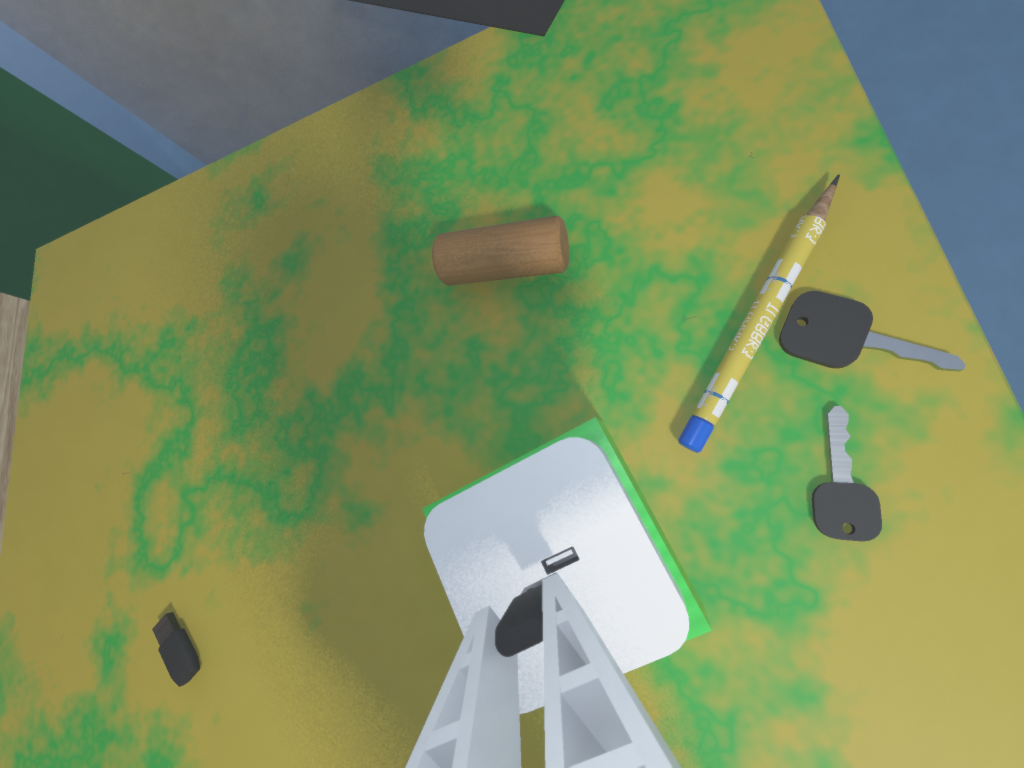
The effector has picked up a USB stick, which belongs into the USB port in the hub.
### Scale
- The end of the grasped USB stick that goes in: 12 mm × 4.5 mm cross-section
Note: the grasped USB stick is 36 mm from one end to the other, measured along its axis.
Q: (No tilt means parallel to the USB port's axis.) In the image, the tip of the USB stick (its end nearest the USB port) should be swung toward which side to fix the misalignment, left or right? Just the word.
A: right
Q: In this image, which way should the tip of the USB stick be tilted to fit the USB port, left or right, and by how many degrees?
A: Right, 3.2 degrees
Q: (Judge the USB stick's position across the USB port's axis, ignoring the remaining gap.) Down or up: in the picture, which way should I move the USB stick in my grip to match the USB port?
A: up
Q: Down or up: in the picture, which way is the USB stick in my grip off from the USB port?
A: down
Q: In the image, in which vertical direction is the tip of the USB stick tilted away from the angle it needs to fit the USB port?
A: Up
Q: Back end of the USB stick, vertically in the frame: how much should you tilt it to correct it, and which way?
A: 2.8°, up
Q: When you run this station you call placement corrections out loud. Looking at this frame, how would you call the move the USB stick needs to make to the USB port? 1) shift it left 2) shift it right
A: 2
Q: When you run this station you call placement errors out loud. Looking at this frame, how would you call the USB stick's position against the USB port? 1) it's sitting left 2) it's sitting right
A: 1
